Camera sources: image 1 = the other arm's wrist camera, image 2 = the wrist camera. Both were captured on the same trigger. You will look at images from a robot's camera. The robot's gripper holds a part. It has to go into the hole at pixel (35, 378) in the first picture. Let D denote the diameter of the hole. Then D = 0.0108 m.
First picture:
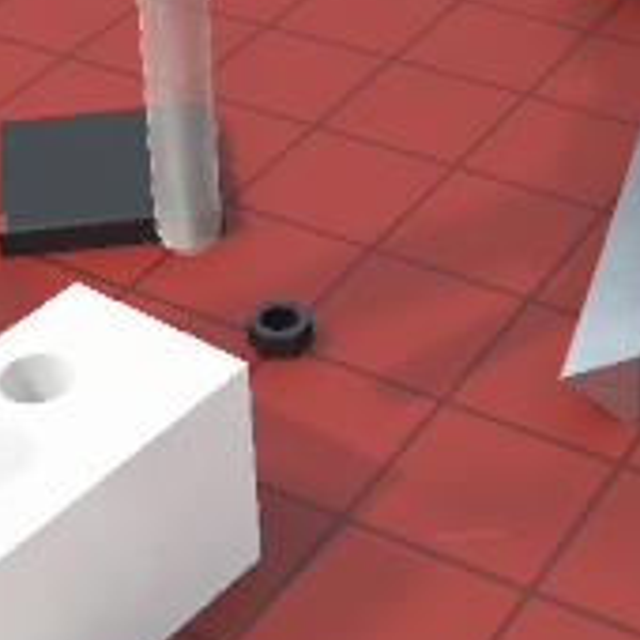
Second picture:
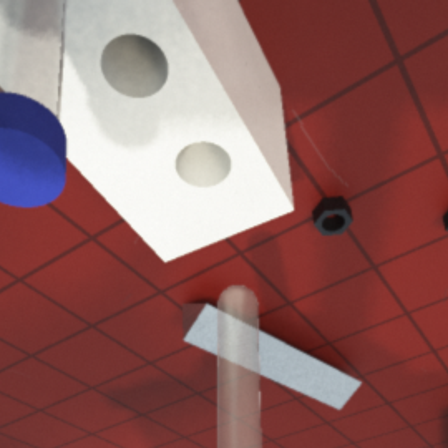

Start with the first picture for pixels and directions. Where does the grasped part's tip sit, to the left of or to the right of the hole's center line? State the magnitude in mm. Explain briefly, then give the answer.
Tip at (189, 247), hole at (35, 378)
Gap along the axis ≈ 9.3 mm
Pushed straight in, it lands at (194, 302)
Its miss has a component of 167.0 px right
Scale that way ≈ 7.34 px/mm
Offset = 167.0 / 7.34 = 22.8 mm
Answer: right, 22.8 mm
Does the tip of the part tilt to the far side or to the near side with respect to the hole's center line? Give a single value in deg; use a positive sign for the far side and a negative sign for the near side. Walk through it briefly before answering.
Tip at (189, 247)
30 mm back along its center line: (177, 59)
If it were straight, that would be at (172, 54)
The difference has a component of 5.5 px to the near side
At about 3.77 px/mm, that's 5.5 / 3.77 = 1.5 mm
Its back end leans asin(1.5 / 30) = 3° that way, so its tip points to the far side
Answer: 3
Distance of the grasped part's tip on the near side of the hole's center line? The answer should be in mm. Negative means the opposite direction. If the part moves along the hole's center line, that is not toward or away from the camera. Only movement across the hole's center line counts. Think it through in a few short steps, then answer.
The first picture: tip at (189, 247), hole at (35, 378)
The second picture: tip at (237, 289), hole at (203, 165)
Let g be the gap along the axis, d the offset away from the first picture's camera, and s the offset to the right in the first picture
s ≈ 22.8 mm
In the first picture it looks 14.3 mm out along the axis: 0.79 g + 0.61 d - 0.04 s = 14.3
In the second picture it looks 6.2 mm across the axis (right is positive): 0.96 d - 0.27 s = 6.2
Solving: g = 9.3 mm, d = 12.9 mm
Answer: -12.9
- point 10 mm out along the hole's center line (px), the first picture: (26, 318)
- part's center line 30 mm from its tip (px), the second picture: (239, 410)
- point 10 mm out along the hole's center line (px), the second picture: (205, 206)
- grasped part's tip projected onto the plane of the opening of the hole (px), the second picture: (235, 255)
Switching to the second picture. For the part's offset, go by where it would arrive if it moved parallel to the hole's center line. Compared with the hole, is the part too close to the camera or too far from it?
Too far
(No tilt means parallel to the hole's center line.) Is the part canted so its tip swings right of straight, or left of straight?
Right
